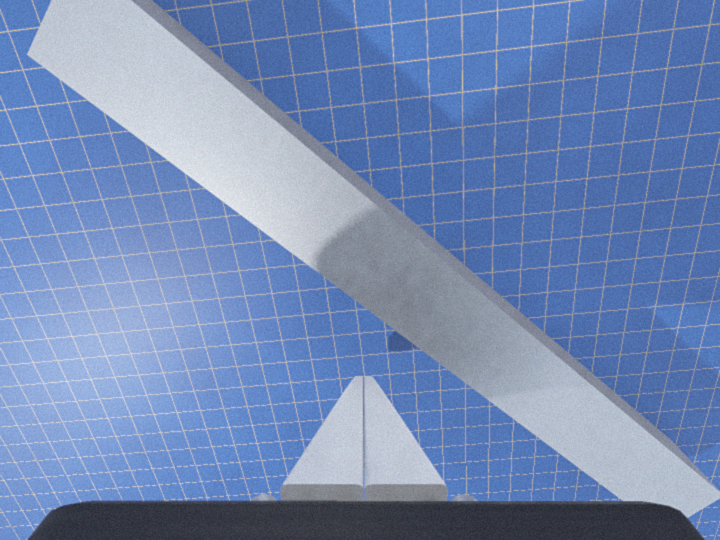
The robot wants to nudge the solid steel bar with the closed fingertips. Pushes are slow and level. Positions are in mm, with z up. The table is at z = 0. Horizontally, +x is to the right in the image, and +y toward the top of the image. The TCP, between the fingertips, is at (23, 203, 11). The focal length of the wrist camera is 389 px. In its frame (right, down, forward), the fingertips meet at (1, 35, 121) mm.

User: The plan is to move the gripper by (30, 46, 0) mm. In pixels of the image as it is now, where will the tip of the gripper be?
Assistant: (478, 238)

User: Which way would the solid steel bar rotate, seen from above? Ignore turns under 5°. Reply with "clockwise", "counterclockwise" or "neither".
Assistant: clockwise
